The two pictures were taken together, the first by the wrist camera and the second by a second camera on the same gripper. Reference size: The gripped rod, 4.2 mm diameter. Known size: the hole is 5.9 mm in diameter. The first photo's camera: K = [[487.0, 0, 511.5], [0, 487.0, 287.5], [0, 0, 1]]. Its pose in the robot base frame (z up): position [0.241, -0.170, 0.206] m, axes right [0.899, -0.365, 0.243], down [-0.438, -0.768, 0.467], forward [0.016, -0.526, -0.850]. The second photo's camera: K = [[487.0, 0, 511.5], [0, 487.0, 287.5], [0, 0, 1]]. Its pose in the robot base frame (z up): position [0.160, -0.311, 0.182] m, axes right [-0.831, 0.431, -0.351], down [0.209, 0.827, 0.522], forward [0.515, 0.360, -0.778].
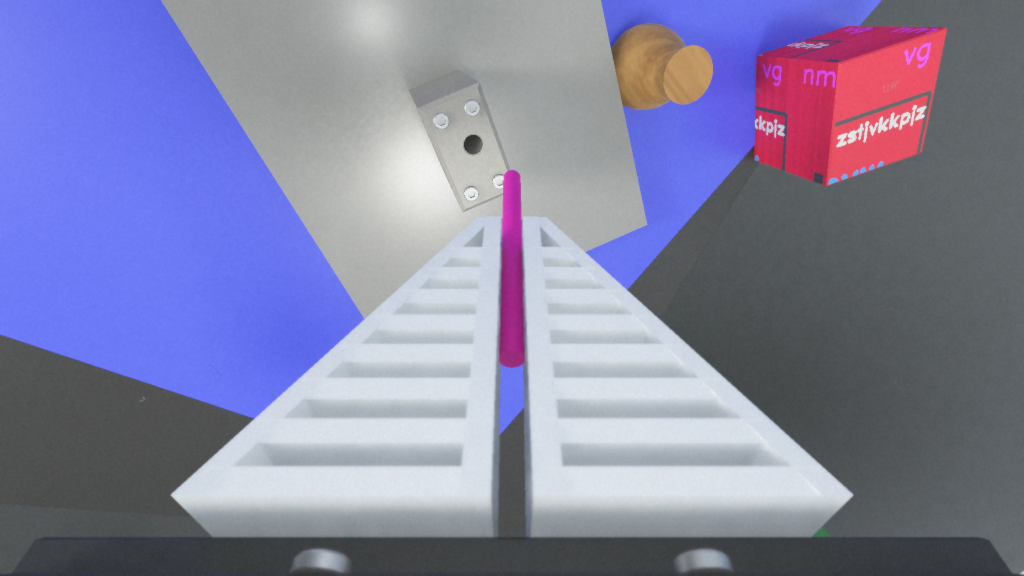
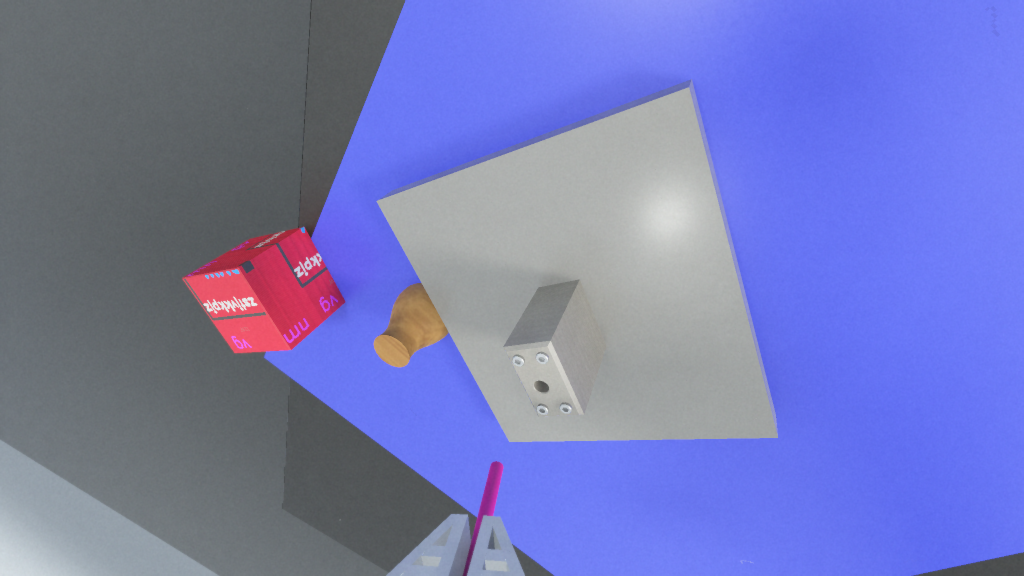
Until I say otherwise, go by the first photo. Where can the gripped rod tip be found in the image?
[511, 177]
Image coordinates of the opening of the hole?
[473, 144]
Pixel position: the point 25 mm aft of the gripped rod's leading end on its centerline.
[511, 238]
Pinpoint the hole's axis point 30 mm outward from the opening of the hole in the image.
[494, 170]
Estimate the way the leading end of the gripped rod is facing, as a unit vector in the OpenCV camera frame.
[0.00, -0.66, 0.75]
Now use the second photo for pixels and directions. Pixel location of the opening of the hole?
[541, 387]
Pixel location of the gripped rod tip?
[496, 466]
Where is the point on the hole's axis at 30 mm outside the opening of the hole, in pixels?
[513, 450]
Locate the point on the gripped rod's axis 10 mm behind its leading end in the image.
[491, 489]
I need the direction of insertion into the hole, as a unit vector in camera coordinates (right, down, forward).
[0.35, -0.52, 0.78]
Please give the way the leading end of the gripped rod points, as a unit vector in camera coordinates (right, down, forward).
[0.13, -0.34, 0.93]
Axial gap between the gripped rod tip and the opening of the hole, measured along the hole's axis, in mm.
37 mm
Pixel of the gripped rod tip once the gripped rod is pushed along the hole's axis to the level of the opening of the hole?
[534, 386]
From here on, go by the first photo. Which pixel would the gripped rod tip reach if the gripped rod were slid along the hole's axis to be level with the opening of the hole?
[482, 144]
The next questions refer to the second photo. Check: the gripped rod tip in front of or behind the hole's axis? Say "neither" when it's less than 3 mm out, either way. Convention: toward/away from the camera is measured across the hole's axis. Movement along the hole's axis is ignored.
neither
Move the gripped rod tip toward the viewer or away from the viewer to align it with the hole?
Toward
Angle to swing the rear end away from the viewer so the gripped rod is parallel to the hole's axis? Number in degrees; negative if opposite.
17.0
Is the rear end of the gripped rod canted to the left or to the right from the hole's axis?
Right
